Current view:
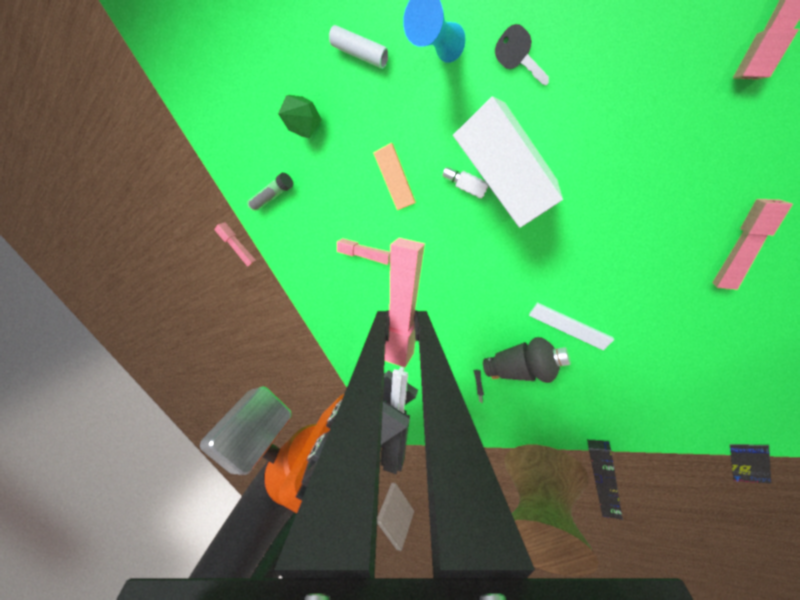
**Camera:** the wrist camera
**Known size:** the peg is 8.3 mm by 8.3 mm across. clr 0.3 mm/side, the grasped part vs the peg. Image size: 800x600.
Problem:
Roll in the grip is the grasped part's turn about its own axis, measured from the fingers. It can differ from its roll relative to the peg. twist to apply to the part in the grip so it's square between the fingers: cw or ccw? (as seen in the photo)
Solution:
ccw
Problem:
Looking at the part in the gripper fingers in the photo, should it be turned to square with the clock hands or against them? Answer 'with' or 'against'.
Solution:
against
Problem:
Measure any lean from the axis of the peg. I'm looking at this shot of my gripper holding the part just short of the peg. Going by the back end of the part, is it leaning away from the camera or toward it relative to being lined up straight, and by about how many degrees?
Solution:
Away from the camera, 2°
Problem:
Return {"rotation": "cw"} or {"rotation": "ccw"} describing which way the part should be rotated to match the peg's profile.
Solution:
{"rotation": "ccw"}
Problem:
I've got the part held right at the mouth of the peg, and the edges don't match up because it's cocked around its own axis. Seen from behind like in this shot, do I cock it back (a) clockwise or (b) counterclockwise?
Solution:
b
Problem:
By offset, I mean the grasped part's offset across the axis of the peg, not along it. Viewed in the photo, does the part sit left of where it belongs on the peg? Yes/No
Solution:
Yes
